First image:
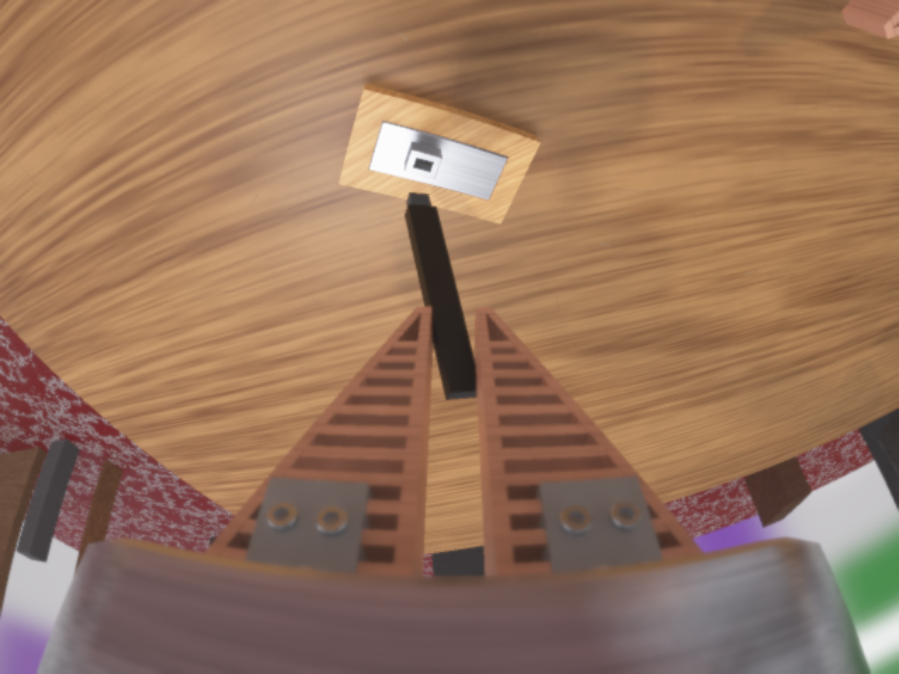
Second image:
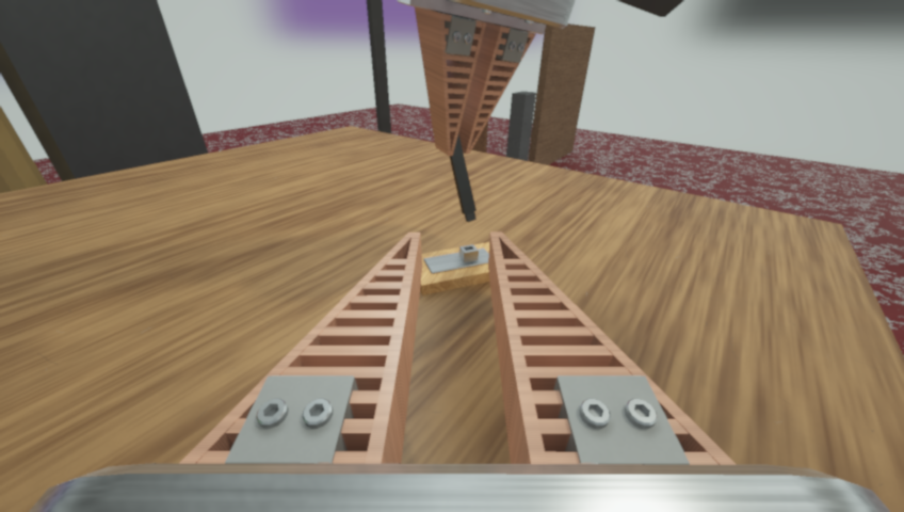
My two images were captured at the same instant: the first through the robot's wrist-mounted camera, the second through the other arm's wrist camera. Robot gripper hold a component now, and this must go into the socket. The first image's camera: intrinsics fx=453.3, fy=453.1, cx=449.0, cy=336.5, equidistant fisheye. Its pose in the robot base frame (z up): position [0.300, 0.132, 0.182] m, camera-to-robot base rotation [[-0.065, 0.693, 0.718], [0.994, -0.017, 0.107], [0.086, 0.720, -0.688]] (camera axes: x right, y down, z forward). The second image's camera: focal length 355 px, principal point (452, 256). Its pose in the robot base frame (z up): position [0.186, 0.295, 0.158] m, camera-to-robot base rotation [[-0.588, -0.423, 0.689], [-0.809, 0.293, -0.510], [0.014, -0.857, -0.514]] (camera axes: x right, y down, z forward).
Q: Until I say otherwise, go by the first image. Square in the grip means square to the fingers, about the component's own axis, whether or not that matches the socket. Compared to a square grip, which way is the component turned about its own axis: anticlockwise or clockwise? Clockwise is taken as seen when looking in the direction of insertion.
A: Clockwise
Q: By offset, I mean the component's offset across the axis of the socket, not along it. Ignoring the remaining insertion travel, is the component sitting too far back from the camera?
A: Yes.
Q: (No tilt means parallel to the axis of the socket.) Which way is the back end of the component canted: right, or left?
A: It's canted right.
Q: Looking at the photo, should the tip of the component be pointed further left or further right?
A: It should be pointed further right.
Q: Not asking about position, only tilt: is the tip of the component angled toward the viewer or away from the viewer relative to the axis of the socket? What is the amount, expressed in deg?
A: Toward, 14°
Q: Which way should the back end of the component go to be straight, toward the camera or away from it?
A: Toward the camera, by 14°.
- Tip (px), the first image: (417, 197)
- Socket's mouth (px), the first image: (423, 165)
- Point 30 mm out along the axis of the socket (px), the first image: (426, 202)
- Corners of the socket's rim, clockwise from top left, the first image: (415, 157), (434, 162), (430, 172), (412, 168)
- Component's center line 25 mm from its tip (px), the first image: (429, 251)
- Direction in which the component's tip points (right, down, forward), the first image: [-0.20, -0.85, 0.48]
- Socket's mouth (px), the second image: (468, 248)
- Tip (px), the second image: (471, 220)
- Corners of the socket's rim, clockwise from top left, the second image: (463, 247), (472, 246), (474, 249), (465, 250)
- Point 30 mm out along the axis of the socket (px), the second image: (470, 213)
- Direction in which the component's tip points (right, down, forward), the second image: [0.23, 0.89, 0.40]
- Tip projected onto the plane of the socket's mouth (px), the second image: (469, 246)
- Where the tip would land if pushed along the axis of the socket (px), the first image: (415, 170)
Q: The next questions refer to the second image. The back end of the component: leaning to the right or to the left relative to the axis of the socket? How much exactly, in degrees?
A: Left, 15°
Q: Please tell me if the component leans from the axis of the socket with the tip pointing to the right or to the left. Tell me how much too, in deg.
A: Right, 15°
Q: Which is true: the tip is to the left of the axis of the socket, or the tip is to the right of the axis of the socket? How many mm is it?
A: Right, 0.7 mm
